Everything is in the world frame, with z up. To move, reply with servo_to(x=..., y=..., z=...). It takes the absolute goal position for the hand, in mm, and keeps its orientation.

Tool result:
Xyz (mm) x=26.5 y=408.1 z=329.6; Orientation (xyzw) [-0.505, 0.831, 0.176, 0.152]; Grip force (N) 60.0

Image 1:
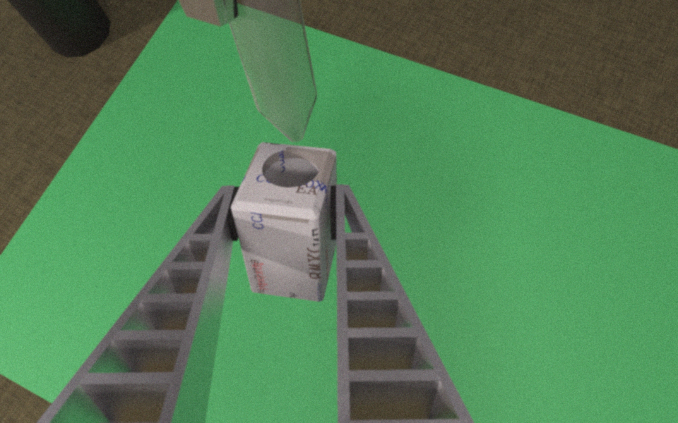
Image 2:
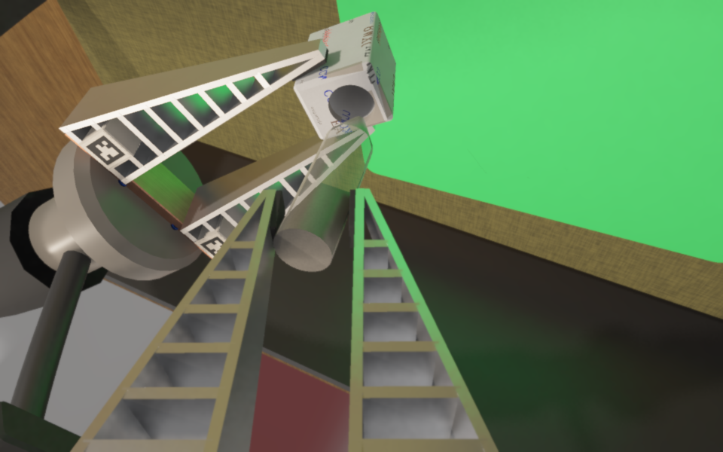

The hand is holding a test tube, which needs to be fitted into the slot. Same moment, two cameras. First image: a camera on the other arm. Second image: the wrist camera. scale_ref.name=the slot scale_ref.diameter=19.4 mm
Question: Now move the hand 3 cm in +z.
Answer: servo_to(x=26.5, y=408.1, z=359.6)
